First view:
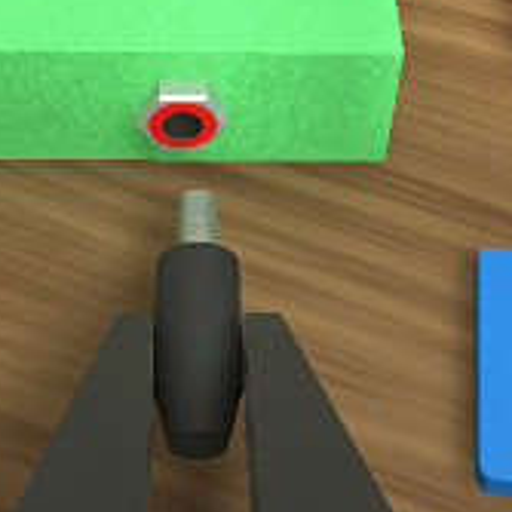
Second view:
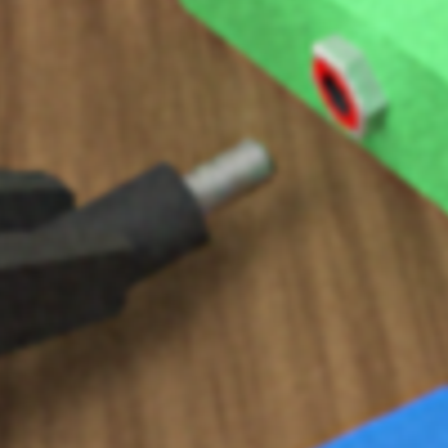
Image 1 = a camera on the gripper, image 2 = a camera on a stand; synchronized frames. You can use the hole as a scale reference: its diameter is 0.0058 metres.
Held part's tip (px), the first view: (197, 197)
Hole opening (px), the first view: (182, 125)
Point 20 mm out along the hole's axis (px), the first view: (182, 244)
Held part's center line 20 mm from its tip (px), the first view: (197, 327)
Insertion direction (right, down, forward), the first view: [-0.03, -0.71, 0.70]
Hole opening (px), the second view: (335, 94)
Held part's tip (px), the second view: (266, 157)
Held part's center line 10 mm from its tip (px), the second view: (191, 198)
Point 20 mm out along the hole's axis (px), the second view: (189, 175)
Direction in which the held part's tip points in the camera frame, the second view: [0.80, -0.43, 0.43]
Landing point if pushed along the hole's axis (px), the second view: (347, 112)
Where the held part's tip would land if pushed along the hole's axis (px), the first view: (197, 133)

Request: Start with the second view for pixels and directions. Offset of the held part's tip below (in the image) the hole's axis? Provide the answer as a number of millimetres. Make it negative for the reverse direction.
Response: 2.5

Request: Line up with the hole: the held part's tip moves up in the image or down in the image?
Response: Up

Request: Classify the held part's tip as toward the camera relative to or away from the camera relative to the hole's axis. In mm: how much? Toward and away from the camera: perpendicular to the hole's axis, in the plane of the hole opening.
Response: Toward, 0.6 mm

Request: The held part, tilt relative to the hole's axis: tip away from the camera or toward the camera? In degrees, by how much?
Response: 0.0 degrees

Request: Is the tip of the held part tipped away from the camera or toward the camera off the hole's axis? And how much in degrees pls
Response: 0.0 degrees

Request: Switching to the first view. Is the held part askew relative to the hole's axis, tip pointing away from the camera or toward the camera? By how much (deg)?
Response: 0.0 degrees
